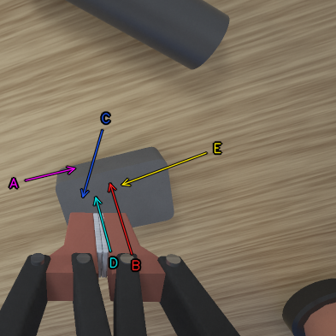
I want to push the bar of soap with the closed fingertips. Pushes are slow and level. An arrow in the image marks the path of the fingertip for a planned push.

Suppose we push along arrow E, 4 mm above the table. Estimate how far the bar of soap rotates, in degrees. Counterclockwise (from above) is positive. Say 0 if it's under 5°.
0
